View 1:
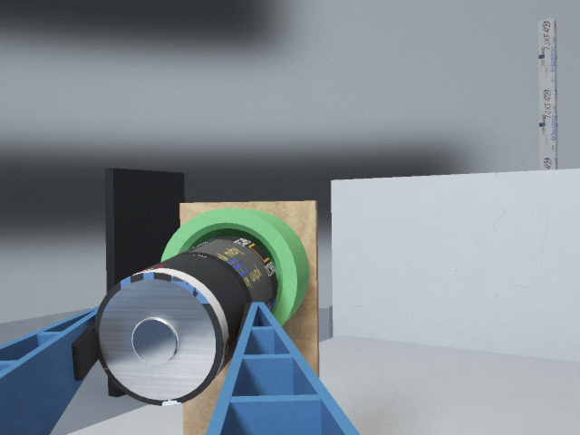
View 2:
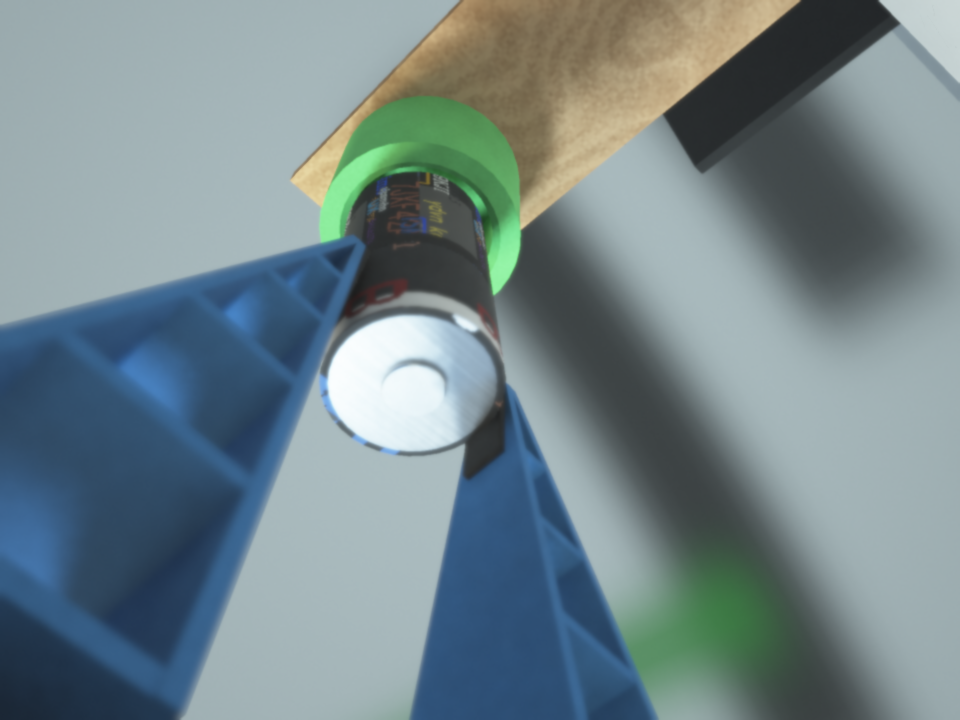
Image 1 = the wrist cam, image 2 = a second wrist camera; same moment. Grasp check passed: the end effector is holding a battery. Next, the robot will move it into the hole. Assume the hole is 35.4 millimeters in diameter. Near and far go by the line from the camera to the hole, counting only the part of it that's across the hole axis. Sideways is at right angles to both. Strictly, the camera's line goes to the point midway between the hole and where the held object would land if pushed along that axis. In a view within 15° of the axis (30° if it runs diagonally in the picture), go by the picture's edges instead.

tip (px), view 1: (230, 284)
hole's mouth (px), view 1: (226, 280)
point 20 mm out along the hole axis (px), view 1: (209, 287)
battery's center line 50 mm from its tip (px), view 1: (173, 326)
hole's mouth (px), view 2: (420, 237)
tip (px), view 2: (415, 236)
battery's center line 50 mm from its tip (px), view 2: (413, 352)
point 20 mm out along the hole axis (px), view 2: (411, 281)
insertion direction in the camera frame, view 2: [0.03, -0.61, 0.79]
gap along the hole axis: 3.4 mm
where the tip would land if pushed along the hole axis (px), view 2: (416, 229)
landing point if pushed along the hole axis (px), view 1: (232, 283)
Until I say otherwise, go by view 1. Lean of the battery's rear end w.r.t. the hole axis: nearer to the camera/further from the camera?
further
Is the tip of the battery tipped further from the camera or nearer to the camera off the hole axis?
nearer
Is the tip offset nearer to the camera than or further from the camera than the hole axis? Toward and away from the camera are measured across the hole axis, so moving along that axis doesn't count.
nearer
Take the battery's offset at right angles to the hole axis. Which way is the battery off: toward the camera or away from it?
Toward the camera, 1.6 mm.
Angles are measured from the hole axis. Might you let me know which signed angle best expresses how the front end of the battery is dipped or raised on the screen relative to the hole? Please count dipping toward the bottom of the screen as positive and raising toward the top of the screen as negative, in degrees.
-5°
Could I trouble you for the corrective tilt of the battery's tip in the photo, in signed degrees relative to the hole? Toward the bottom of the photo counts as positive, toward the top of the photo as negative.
+5°
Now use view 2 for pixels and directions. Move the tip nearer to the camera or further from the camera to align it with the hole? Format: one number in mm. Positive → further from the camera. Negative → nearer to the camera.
2.0
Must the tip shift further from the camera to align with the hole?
yes
